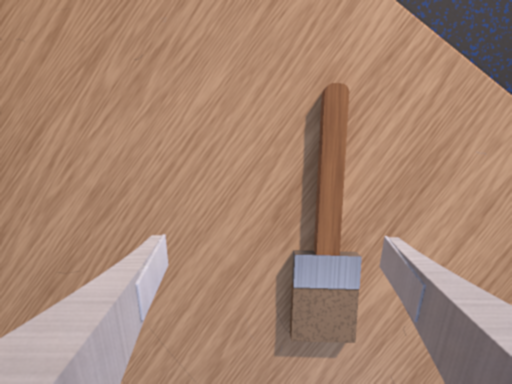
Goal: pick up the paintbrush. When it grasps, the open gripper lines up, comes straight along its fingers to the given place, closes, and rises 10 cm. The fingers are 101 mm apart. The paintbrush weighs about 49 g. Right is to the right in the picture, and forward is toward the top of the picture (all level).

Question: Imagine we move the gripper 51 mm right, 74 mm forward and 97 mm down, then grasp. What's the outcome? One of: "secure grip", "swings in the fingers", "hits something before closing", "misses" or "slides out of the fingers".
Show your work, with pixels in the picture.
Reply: Open fingertips: [268, 117] and [402, 118]
Their height above the table: 9 mm
Way in: clear.
The fingers overlap it by 5 mm from their tips.
Width at the pads: 17 mm
Once gripped, the pads press on it head-on.
Weight: about 49 g
Center of mass: [326, 246]
The pads can hold that.
Answer: secure grip
